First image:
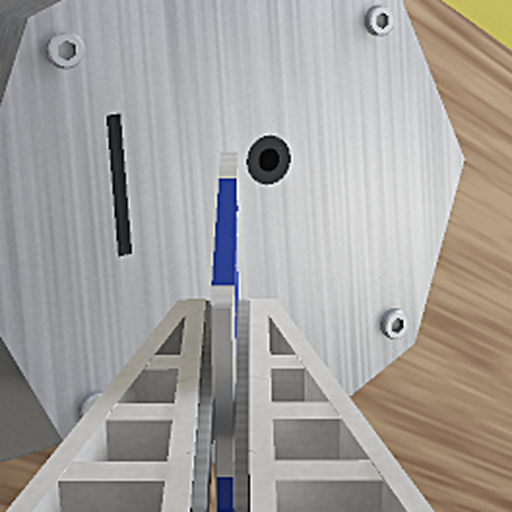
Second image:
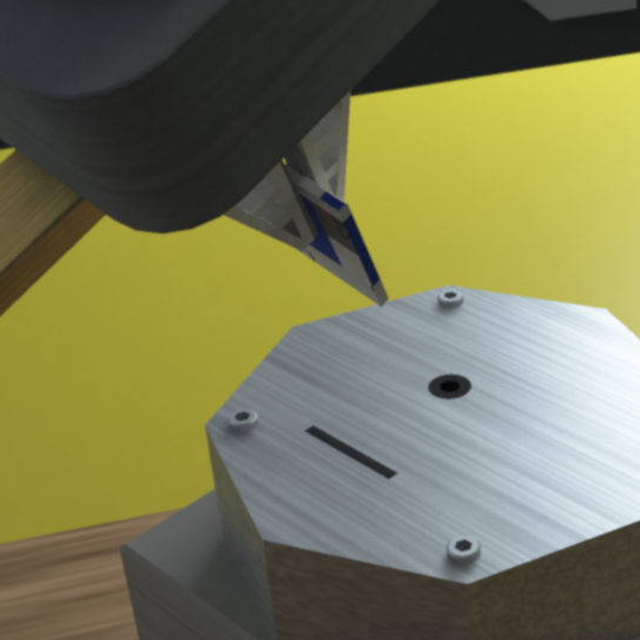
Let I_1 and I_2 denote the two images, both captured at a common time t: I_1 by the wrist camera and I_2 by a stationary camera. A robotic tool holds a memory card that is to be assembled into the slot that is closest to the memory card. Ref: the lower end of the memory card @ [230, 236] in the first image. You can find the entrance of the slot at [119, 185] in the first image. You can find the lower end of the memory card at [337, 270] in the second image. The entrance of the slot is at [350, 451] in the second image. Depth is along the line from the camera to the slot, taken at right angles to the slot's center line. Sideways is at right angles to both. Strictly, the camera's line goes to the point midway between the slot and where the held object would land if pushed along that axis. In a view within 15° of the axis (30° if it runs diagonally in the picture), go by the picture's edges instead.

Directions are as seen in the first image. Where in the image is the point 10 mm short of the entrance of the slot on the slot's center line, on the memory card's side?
[139, 196]
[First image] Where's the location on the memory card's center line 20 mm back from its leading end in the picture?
[227, 333]
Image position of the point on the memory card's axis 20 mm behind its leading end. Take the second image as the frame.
[308, 212]
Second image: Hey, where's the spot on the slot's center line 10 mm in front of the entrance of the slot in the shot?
[346, 410]
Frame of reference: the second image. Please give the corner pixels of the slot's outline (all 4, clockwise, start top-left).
[303, 431], [313, 425], [398, 473], [388, 479]
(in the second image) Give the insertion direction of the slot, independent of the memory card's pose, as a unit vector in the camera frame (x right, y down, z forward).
[0.00, 0.87, 0.48]
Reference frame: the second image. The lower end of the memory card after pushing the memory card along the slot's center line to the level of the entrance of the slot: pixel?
[353, 447]
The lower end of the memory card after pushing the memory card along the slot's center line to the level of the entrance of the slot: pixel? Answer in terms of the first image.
[127, 181]
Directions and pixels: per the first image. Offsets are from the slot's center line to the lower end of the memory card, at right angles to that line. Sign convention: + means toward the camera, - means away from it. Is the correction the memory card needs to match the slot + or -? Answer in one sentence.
The correction is +.
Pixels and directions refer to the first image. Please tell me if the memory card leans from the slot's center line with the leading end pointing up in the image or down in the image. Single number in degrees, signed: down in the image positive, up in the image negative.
-27
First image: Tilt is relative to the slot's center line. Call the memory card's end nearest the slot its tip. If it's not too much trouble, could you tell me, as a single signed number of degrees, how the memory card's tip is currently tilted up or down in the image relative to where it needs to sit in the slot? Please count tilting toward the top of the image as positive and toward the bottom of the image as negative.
+27°
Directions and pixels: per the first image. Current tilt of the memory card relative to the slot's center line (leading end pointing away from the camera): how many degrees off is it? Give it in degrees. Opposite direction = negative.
14
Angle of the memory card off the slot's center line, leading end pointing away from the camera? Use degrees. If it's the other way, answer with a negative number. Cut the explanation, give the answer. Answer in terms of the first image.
14
